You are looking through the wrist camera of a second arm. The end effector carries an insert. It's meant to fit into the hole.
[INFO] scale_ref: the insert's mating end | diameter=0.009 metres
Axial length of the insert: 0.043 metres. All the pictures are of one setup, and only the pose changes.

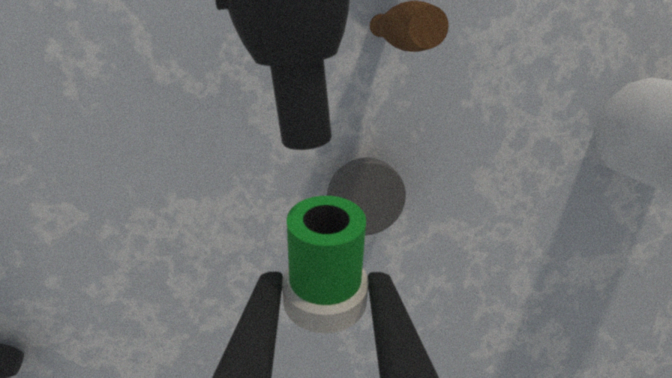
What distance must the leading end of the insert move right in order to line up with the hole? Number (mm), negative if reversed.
3.7

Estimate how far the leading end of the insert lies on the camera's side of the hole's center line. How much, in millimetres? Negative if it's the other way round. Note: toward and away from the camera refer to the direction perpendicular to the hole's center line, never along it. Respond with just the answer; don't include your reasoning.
-1.8

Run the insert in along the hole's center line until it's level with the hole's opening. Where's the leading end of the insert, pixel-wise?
(307,213)

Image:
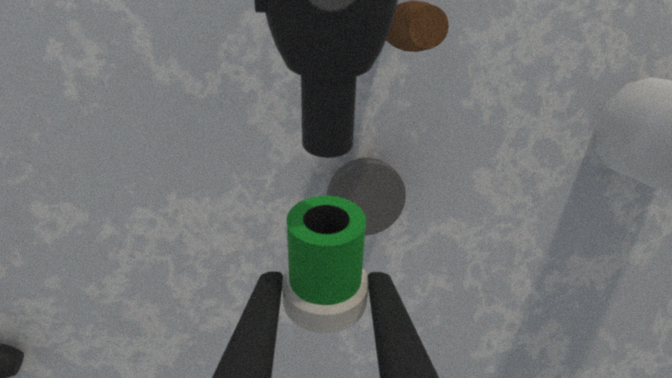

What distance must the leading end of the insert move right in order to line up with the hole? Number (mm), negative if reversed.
0.0

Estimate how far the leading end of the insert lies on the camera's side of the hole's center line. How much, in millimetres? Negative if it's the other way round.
0.0

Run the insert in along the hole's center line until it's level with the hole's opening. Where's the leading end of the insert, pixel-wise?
(326,219)

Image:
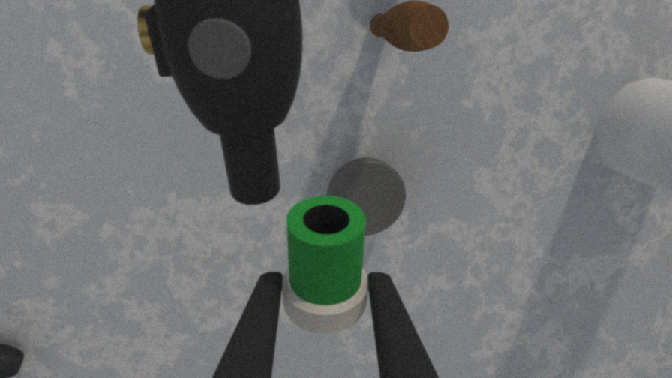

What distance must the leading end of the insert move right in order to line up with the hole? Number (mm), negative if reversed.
13.0

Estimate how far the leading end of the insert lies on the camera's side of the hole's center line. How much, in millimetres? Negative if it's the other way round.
2.0

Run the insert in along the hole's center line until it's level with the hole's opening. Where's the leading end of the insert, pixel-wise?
(258,228)

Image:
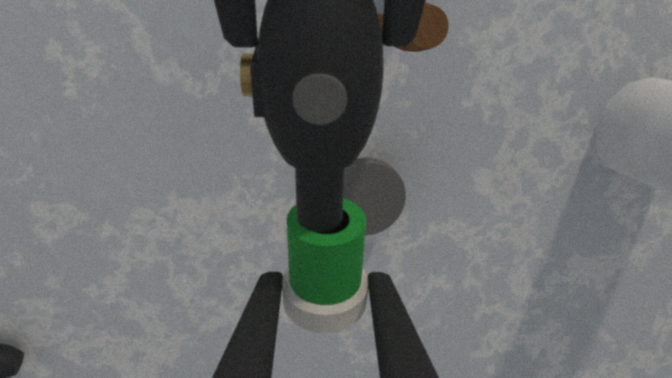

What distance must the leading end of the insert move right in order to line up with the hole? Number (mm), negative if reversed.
1.4

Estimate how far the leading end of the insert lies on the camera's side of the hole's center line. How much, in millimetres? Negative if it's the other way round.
-0.2

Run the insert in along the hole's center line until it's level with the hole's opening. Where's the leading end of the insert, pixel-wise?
(319,218)

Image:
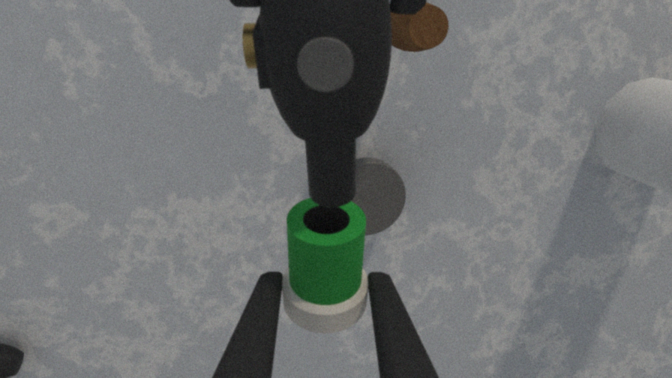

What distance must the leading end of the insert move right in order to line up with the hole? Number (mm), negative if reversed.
-1.1

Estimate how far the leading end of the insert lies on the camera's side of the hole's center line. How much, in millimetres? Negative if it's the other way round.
-0.9

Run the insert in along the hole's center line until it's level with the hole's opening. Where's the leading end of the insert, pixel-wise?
(332,216)

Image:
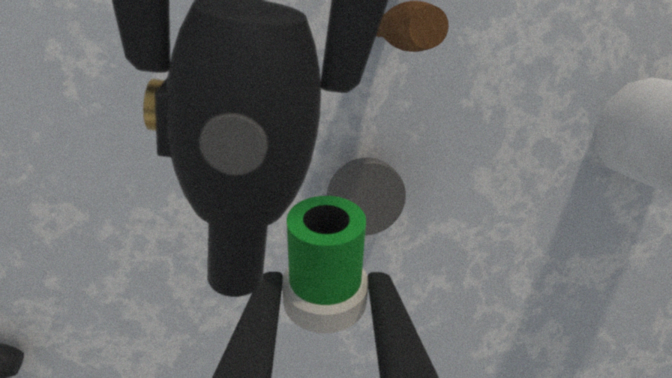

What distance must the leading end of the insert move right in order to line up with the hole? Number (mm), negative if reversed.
16.8

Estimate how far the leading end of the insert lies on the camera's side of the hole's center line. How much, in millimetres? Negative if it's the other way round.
15.3

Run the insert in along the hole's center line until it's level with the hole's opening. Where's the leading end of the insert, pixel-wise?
(235,281)

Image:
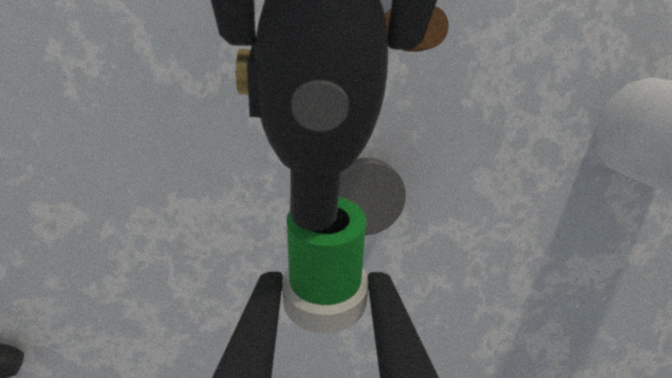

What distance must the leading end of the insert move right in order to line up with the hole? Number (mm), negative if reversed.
2.5

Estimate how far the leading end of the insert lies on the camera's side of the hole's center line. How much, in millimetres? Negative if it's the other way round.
1.0

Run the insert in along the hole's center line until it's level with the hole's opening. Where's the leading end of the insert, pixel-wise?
(313,222)

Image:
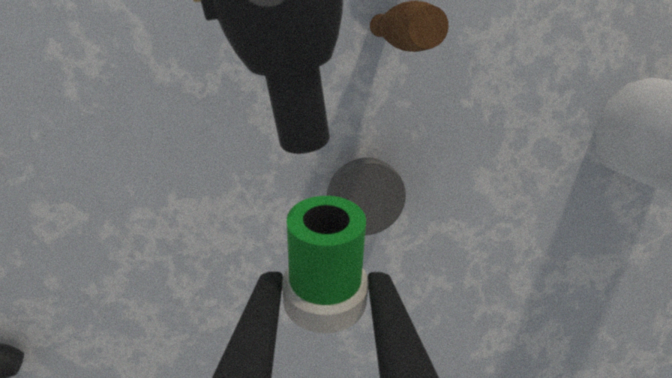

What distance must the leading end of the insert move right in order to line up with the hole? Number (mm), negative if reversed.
4.0

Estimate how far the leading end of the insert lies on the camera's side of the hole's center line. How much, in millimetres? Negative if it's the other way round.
-1.4

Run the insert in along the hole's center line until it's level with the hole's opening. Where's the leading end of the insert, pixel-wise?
(306,214)
